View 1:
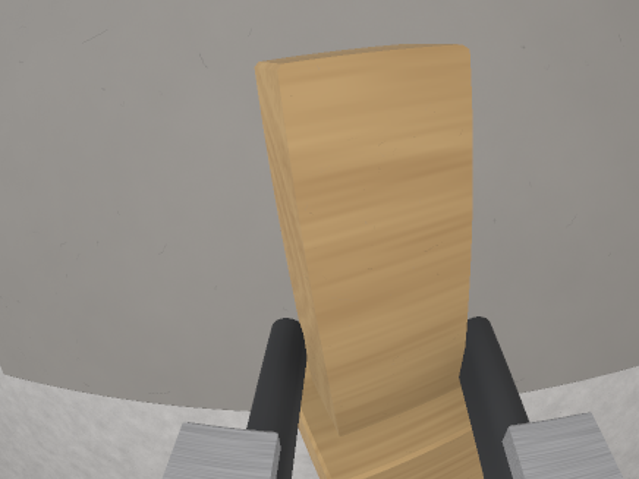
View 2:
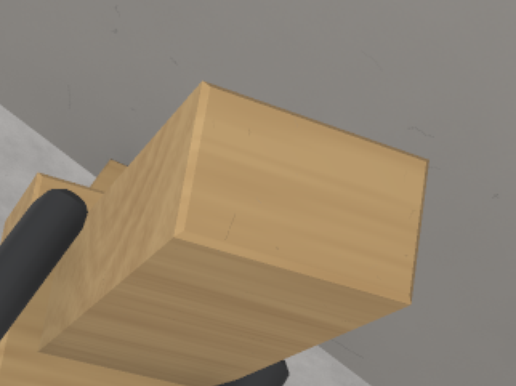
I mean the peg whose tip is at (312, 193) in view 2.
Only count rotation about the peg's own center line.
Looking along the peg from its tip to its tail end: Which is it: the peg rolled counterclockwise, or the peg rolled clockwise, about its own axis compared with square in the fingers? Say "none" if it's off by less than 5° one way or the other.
Counterclockwise
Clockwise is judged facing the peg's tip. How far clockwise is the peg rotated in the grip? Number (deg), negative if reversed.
-22.4
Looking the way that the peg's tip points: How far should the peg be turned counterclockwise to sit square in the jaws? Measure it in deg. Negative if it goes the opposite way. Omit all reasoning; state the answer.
22.4
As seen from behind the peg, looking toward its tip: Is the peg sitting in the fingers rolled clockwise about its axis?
Yes
